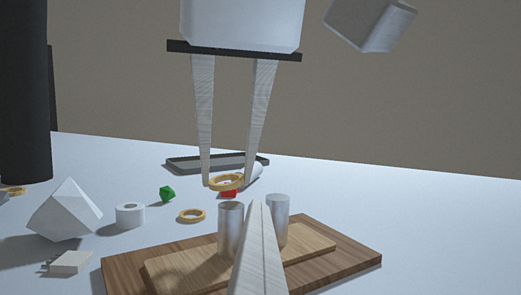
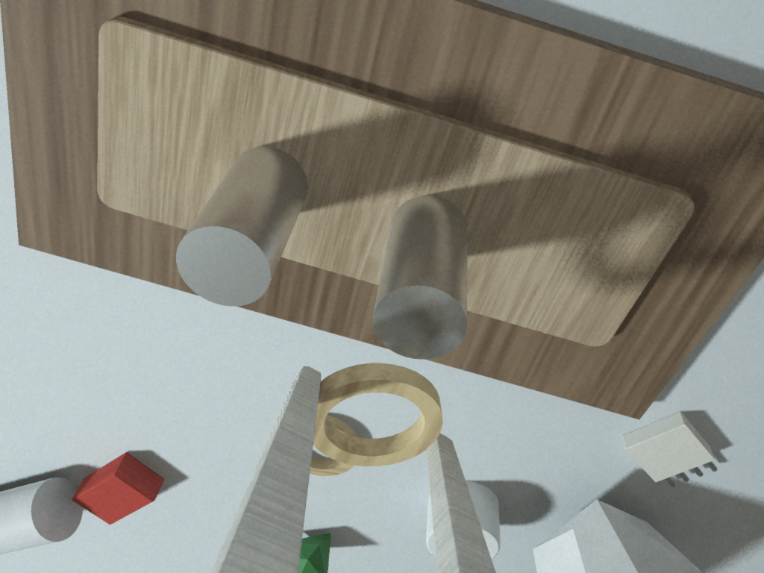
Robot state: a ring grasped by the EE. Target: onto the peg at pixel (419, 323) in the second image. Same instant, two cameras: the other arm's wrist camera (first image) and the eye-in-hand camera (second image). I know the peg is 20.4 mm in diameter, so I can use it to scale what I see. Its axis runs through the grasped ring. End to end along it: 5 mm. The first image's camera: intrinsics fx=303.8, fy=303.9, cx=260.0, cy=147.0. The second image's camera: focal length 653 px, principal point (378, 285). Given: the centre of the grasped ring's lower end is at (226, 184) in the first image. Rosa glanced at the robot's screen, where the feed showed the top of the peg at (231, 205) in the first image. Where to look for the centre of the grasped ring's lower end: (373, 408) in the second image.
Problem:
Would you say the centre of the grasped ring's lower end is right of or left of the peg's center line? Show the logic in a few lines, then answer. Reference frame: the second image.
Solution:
Leading end at (373, 408), peg at (419, 323)
Gap along the axis ≈ 11.0 mm
Pushed straight on, it lands at (379, 373)
Its miss has a component of 33.6 px left
Scale that way ≈ 4.47 px/mm
Offset = 33.6 / 4.47 = 7.5 mm
Answer: left

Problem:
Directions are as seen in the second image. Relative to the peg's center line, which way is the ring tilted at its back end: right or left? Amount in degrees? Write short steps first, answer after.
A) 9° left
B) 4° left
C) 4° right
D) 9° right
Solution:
Leading end at (373, 408)
10 mm back along its center line: (375, 446)
If it were straight, that would be at (367, 443)
The difference has a component of 7.7 px right
At about 4.86 px/mm, that's 7.7 / 4.86 = 1.6 mm
Its back end leans asin(1.6 / 10) = 9° that way, so its leading end points left
Answer: D

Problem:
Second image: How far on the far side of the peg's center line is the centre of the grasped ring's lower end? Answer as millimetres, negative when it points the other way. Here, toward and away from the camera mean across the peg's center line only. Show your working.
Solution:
The second image: leading end at (373, 408), peg at (419, 323)
The first image: leading end at (226, 184), peg at (231, 205)
Let g be the gap along the axis, d the offset away from the second image's camera, and s the offset to the right in the second image
s ≈ -7.5 mm
In the second image it looks 19.2 mm out along the axis: 0.63 g + 0.78 d + 0.03 s = 19.2
In the first image it looks 16.4 mm out along the axis: 0.94 g + 0.28 d - 0.22 s = 16.4
Solving: g = 10.9 mm, d = 16.1 mm
Answer: 16.1

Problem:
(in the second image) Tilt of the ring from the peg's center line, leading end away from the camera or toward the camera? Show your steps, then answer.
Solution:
Leading end at (373, 408)
10 mm back along its center line: (375, 446)
If it were straight, that would be at (367, 443)
The difference has a component of 2.0 px away from the camera
At about 3.23 px/mm, that's 2.0 / 3.23 = 0.6 mm
Its back end leans asin(0.6 / 10) = 3° that way, so its leading end points toward the camera
Answer: toward
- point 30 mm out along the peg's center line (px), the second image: (409, 428)
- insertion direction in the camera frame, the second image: [0.11, -0.58, 0.81]
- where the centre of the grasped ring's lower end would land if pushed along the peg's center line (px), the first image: (226, 197)

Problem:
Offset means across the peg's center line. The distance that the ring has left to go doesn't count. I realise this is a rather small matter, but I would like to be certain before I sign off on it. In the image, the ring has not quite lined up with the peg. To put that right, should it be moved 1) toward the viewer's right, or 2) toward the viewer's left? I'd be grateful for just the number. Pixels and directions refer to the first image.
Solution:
1

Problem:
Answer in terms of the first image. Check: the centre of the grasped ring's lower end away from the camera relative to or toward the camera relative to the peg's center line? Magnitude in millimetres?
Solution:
away, 17.4 mm
